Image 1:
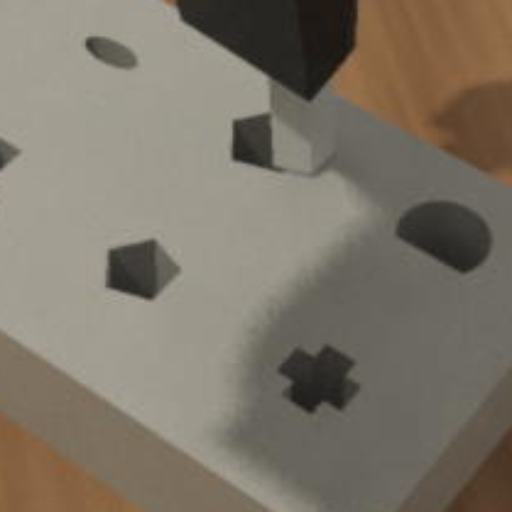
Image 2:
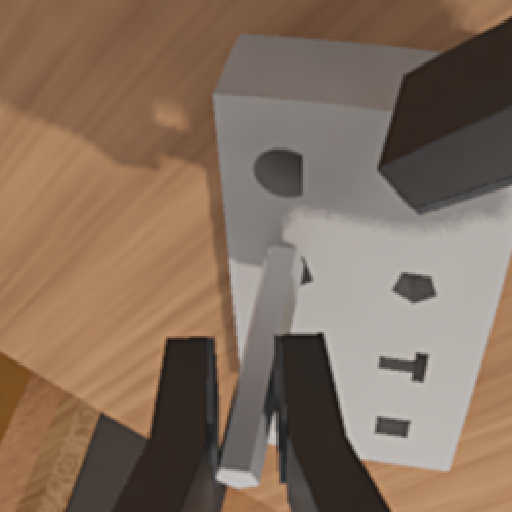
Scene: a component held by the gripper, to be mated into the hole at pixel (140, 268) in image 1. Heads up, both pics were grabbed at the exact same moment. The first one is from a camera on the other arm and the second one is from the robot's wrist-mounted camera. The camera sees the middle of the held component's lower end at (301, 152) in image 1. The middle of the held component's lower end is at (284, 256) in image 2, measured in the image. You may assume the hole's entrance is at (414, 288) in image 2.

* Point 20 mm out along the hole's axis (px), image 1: (135, 166)
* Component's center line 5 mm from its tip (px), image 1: (300, 127)
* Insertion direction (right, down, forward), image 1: [0.02, 0.59, 0.80]
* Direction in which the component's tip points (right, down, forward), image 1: [0.10, 0.62, 0.78]
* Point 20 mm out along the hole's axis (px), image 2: (406, 361)
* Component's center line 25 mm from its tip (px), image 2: (263, 353)
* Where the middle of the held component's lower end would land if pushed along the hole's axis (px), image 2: (284, 255)
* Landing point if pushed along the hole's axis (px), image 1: (301, 155)
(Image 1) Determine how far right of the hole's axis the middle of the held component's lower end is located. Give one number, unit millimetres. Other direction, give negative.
21.1
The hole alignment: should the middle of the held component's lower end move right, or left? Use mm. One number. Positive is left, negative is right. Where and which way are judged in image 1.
21.1
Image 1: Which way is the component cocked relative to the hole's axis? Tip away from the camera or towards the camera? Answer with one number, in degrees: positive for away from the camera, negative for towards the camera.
-2
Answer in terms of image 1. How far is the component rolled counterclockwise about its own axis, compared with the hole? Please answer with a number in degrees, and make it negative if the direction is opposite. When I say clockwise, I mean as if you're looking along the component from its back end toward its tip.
-1
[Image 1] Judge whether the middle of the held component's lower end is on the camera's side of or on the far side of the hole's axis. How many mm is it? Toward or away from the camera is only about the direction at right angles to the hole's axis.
20.1 mm to the far side
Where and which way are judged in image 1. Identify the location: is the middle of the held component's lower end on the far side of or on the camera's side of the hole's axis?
Far side
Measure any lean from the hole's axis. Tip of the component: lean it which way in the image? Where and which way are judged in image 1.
Left
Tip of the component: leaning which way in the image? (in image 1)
Right
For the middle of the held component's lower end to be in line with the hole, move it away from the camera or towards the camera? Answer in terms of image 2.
Away
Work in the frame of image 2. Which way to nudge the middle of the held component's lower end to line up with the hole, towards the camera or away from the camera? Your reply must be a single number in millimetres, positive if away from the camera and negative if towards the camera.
2.6
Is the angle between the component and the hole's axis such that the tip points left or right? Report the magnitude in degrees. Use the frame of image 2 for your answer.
1° left
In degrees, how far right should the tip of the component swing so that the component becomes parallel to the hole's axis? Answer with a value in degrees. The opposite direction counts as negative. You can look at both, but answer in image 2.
1
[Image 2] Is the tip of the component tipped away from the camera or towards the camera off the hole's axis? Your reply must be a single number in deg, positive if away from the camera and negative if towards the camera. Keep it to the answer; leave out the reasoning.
-5
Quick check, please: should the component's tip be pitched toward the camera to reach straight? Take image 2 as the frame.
No
